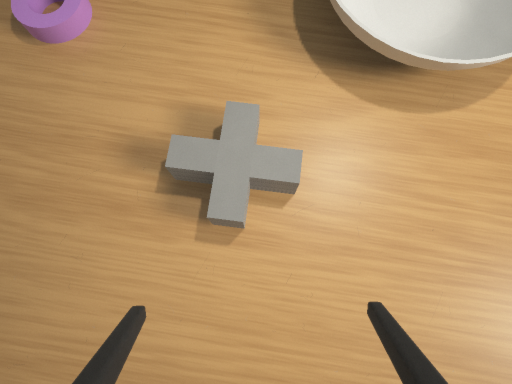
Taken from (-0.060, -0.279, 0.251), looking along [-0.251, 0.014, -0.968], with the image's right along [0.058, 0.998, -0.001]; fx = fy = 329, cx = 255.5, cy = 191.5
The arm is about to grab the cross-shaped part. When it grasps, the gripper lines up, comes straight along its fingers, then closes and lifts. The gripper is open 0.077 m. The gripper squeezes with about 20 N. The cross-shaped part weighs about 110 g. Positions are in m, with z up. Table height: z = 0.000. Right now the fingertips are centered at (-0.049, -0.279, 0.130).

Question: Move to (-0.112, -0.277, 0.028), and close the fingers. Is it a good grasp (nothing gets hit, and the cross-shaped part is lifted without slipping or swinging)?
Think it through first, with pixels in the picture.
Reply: Open fingertips: (198, 201) and (309, 199)
Their height above the table: 0.028 m
Way in: clear.
The fingers overlap it by 0.006 m from their tips.
Width at the pads: 0.024 m
Once gripped, the pads press on it about 5° from head-on.
Weight: about 110 g
Center of mass: (235, 165)
The pads can hold that.
Answer: Yes.

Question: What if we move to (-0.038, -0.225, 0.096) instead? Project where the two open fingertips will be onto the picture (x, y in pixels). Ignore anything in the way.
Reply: (293, 322) and (467, 319)

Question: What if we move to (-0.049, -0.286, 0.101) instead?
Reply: (150, 306) and (328, 303)
